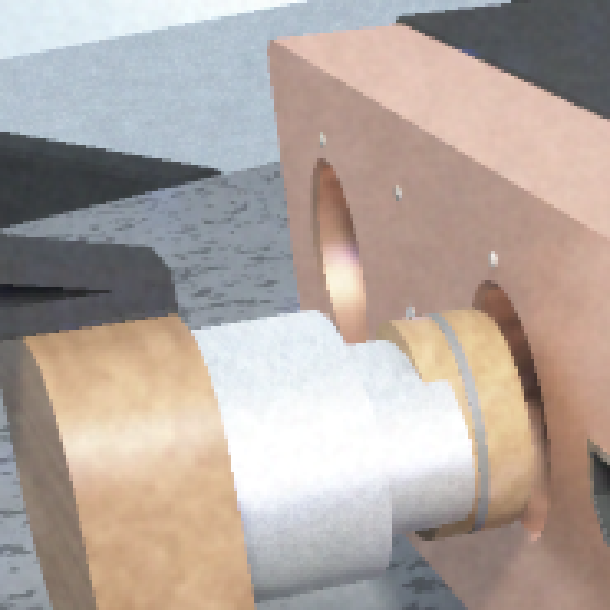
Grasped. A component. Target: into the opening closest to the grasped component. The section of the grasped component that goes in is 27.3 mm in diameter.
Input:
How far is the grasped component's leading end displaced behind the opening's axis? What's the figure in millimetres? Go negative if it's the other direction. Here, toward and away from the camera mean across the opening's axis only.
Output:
-3.1

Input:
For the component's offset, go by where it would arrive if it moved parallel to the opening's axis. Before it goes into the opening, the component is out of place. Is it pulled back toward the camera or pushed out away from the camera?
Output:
Pulled back

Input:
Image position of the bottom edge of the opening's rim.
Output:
[528, 534]

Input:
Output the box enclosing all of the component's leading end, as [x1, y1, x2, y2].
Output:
[462, 311, 532, 517]

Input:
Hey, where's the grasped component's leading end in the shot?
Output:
[496, 415]

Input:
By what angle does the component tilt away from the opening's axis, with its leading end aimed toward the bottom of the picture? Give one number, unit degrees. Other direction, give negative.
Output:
-1

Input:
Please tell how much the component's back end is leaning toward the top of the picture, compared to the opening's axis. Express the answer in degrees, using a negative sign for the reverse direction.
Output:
-1

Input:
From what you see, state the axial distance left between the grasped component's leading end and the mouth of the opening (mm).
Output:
2.3

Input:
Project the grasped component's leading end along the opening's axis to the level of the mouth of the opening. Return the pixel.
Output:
[514, 412]

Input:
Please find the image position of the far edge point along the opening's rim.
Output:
[476, 418]

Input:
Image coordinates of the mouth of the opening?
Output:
[507, 412]

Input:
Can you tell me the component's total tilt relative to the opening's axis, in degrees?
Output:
2
